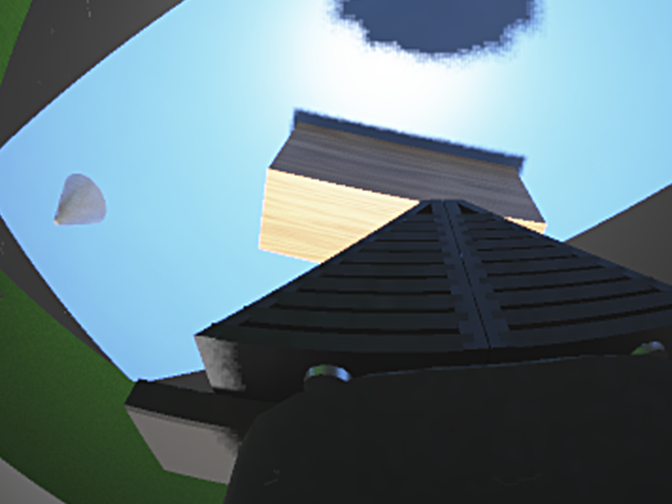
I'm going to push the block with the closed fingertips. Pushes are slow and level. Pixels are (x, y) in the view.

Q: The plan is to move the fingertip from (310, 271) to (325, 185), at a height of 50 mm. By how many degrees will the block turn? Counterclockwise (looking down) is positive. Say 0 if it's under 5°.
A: -33
